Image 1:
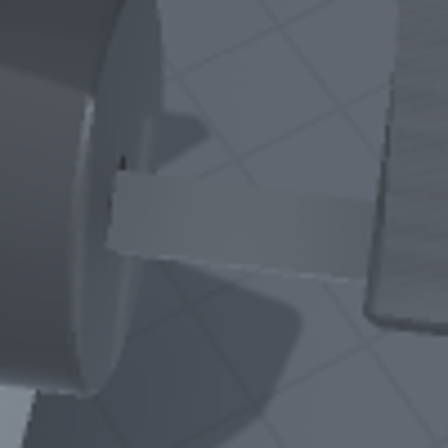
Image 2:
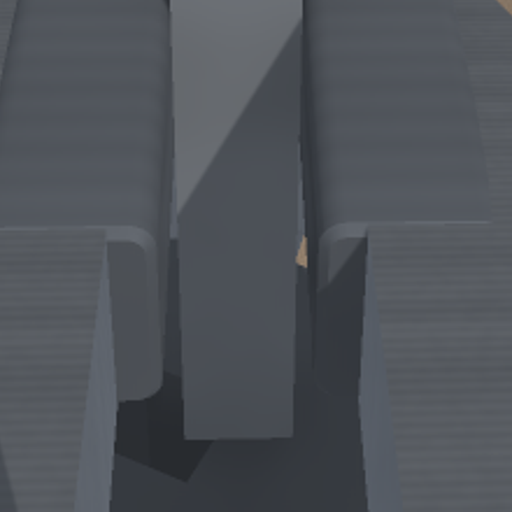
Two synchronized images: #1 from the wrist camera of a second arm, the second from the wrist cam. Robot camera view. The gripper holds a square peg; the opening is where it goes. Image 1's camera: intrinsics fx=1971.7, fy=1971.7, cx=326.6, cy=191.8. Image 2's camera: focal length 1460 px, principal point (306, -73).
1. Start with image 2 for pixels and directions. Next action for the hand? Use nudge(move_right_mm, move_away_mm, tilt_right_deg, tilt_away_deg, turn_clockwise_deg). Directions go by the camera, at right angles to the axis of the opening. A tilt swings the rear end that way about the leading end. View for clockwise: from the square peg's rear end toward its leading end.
nudge(-5.6, -1.1, 0, 0, 27)
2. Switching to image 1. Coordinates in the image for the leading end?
(117, 212)
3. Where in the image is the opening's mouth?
(118, 204)
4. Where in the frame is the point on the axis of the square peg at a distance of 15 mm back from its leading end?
(264, 230)
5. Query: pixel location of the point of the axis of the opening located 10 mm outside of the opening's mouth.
(213, 215)
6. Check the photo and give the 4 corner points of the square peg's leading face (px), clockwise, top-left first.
(116, 169), (129, 178), (118, 253), (105, 248)
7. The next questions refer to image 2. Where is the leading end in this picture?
(238, 396)
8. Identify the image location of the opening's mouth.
(164, 420)
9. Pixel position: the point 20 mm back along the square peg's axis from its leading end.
(237, 193)
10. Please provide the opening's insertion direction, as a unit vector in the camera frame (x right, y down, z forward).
[-0.02, 0.86, 0.52]
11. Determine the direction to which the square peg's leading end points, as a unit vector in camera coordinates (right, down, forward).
[-0.02, 0.86, 0.52]
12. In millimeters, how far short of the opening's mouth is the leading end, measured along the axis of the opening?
1 mm
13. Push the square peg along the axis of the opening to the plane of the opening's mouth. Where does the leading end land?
(238, 405)
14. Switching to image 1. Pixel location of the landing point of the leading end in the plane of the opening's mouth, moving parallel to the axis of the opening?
(107, 211)
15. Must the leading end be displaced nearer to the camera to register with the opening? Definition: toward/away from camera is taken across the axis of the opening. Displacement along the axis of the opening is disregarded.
no
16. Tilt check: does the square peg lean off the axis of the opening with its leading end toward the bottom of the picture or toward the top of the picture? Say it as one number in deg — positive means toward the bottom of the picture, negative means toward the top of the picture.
0
